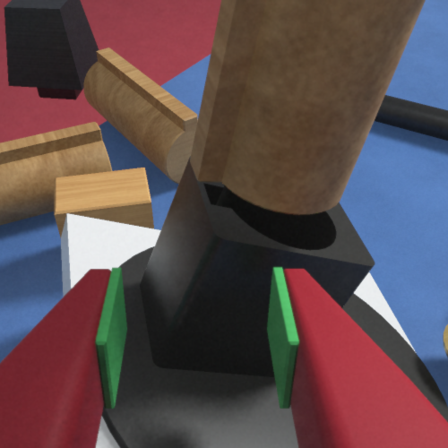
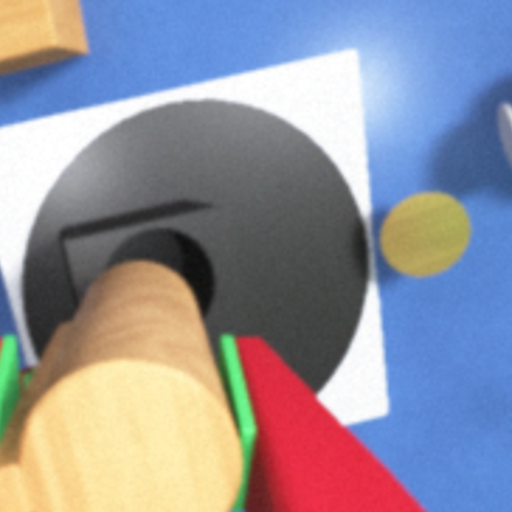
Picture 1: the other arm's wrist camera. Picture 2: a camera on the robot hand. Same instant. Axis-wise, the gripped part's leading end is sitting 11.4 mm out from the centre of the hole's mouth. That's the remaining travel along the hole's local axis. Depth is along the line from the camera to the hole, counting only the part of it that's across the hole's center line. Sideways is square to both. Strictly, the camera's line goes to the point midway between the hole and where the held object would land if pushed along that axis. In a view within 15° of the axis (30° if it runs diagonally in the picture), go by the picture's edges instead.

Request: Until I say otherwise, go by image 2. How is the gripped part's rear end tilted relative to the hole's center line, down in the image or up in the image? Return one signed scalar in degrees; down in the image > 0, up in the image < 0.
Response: 1.0
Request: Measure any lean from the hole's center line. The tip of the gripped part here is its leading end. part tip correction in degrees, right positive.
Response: -9.6
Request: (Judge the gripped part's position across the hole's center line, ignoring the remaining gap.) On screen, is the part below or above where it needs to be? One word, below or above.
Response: below
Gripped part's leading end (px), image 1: [277, 177]
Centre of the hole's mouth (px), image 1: [280, 209]
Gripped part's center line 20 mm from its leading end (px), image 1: [303, 95]
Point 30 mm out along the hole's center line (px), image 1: [339, 103]
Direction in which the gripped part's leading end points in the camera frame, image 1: [-0.19, 0.70, 0.69]
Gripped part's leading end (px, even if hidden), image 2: [138, 320]
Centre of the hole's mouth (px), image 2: [158, 287]
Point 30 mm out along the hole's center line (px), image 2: [181, 306]
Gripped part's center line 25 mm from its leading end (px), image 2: [137, 343]
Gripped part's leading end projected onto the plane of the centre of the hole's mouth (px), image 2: [132, 312]
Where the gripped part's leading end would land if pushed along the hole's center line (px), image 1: [257, 215]
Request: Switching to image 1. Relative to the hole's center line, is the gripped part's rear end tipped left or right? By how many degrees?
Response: 8.7 degrees left
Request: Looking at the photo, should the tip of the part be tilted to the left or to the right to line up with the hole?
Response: To the left.
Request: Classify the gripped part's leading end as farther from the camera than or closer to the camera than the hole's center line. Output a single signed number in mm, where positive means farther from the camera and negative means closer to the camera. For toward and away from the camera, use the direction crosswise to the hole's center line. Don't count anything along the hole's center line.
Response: -9.1
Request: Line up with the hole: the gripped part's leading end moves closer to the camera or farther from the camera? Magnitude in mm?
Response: 9.1 mm farther
